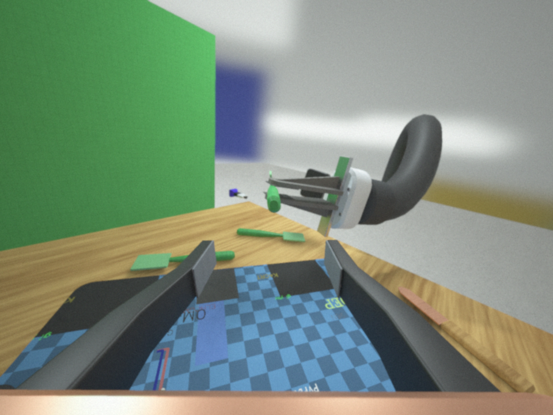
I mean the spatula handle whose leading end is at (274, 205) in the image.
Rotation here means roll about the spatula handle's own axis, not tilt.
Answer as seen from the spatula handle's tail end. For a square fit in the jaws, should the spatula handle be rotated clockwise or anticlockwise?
anticlockwise
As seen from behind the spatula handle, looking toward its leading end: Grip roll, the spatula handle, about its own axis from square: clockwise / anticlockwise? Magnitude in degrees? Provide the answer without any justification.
20.1 degrees clockwise
